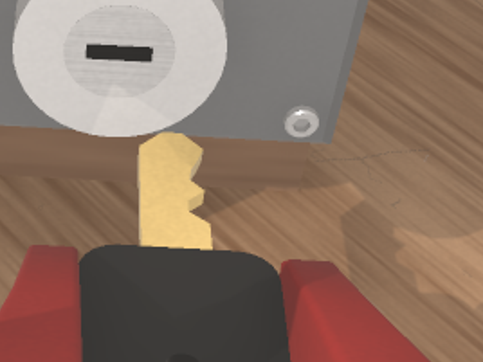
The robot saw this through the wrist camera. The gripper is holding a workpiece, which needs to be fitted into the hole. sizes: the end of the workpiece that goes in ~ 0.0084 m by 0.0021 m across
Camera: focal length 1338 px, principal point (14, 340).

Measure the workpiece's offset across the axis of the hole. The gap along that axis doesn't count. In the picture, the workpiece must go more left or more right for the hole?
More left
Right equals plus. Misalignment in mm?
6 mm
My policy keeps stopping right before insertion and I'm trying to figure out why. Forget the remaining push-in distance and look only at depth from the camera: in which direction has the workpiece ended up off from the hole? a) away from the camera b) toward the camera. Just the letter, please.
a
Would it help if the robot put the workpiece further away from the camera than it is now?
No
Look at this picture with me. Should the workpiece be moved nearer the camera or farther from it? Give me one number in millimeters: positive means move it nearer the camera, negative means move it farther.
+8 mm
